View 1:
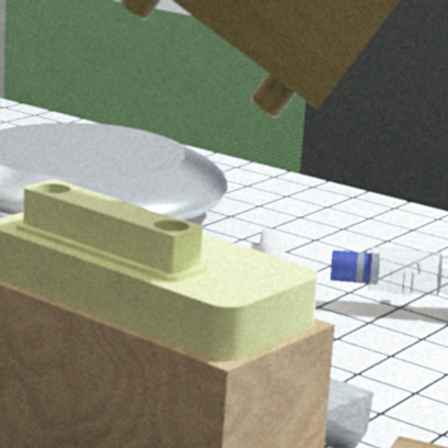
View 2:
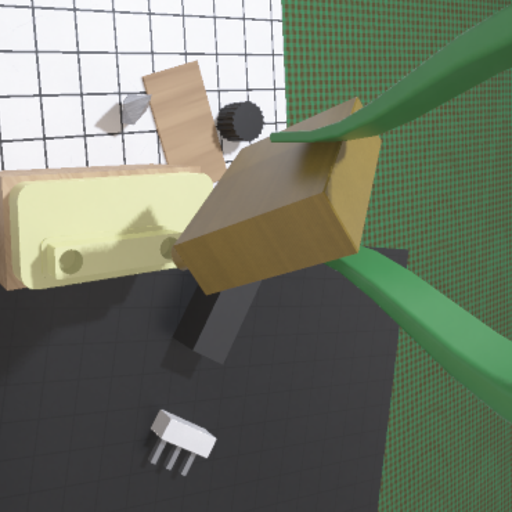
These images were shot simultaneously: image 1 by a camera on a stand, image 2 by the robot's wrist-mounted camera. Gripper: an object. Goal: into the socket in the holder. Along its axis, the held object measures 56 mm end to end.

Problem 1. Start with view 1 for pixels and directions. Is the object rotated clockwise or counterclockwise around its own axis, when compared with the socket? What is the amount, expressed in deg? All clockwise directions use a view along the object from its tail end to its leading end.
Counterclockwise, 30°
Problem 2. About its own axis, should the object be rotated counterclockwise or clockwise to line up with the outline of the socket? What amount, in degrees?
Clockwise, 30°
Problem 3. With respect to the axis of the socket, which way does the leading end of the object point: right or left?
Left
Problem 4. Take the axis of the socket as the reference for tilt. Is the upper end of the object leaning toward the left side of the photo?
No
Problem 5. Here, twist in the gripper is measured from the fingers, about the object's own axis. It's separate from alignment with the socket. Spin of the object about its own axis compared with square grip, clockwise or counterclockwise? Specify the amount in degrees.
Counterclockwise, 25°
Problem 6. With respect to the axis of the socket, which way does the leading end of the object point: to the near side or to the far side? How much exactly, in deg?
Near side, 1°
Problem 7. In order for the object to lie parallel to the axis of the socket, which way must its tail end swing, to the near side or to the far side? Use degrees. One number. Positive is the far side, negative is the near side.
-1
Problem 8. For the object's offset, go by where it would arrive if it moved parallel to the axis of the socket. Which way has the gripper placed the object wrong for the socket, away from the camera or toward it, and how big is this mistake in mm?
Away from the camera, 5 mm.
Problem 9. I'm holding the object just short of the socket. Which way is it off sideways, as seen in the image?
Right.
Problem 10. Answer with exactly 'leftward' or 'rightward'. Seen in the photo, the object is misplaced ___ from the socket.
rightward
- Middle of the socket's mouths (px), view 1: (110, 206)
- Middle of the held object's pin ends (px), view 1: (197, 59)
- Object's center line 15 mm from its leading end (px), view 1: (231, 12)
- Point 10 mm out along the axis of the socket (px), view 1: (112, 170)
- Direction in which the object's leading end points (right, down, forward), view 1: [-0.58, 0.78, 0.25]
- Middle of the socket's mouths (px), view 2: (123, 254)
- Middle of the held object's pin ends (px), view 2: (203, 220)
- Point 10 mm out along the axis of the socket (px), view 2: (133, 259)
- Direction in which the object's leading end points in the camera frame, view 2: [-0.76, 0.34, 0.56]
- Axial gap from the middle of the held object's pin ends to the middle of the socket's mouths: 40 mm
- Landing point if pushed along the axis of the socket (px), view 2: (150, 209)
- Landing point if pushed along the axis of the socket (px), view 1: (189, 205)
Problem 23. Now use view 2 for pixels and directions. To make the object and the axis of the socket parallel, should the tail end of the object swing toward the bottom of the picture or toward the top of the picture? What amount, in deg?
Down, 29°
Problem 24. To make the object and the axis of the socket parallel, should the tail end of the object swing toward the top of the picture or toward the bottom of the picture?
Down
